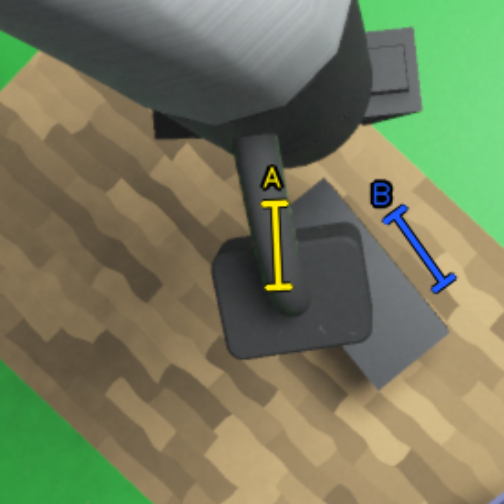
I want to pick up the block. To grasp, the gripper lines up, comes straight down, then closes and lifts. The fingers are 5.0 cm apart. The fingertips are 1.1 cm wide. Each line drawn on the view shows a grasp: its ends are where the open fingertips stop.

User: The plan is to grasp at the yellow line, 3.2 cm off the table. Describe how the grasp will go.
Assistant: It slips out as the fingers close.
